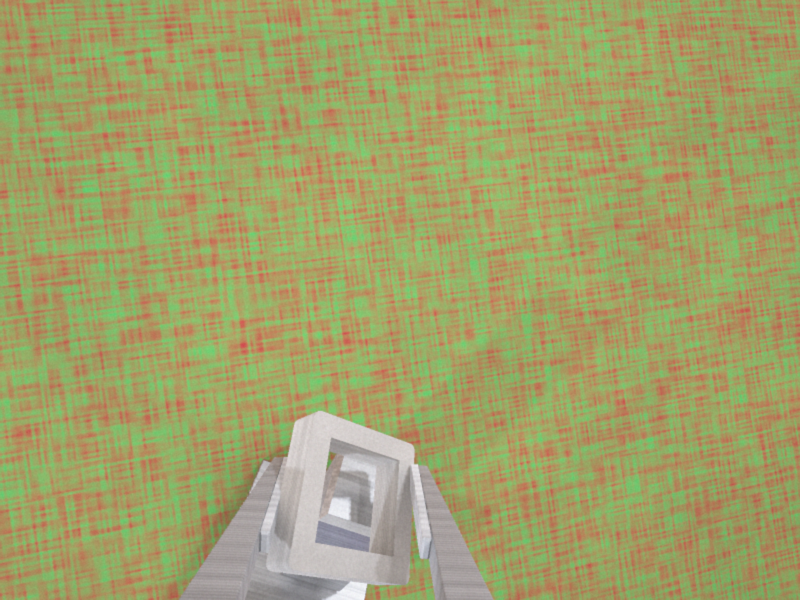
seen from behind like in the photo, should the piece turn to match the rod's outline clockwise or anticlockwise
clockwise
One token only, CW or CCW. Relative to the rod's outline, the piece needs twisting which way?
CW
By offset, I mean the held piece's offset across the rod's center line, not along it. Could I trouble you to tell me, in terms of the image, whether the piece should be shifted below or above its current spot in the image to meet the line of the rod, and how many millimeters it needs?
Above, 10.3 mm
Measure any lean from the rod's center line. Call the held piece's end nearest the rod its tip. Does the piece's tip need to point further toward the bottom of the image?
Yes
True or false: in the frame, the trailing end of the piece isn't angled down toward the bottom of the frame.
False
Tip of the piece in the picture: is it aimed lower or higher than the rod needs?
higher
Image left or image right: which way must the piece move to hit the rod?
Image right
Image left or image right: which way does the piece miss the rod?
Image left
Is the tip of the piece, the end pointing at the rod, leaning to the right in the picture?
No
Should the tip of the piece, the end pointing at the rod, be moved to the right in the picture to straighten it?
Yes
